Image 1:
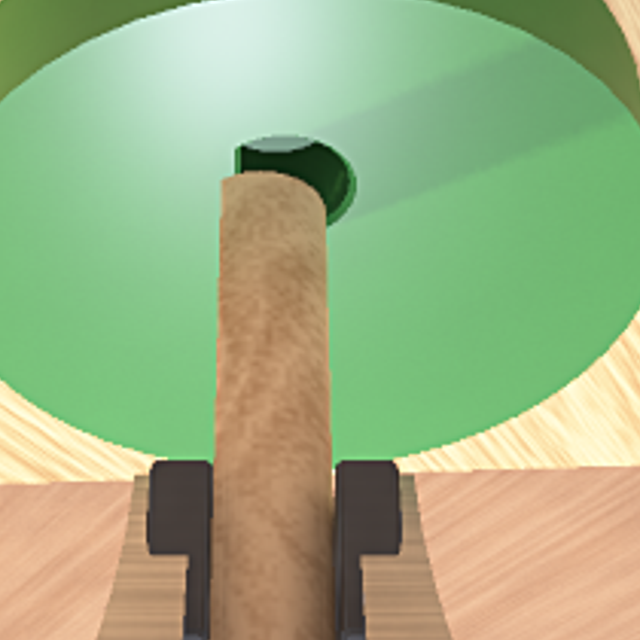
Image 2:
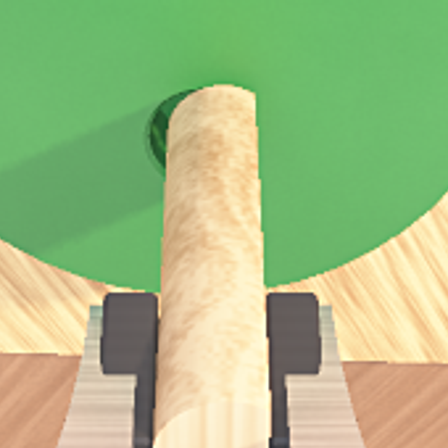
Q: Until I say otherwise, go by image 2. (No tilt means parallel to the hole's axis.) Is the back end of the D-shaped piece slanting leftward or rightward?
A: It slants rightward.
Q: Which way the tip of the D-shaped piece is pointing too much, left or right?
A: It points too much to the left.
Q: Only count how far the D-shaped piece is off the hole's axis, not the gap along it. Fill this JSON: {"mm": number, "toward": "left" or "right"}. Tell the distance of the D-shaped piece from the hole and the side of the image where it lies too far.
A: {"mm": 2.4, "toward": "right"}
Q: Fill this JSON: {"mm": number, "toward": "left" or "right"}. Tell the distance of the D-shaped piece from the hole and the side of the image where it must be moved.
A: {"mm": 2.4, "toward": "left"}
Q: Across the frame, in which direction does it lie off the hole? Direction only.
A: right
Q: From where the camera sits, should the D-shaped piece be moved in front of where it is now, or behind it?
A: behind
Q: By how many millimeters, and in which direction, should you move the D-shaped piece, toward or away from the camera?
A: 2.7 mm away from the camera
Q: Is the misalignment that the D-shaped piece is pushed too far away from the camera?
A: No
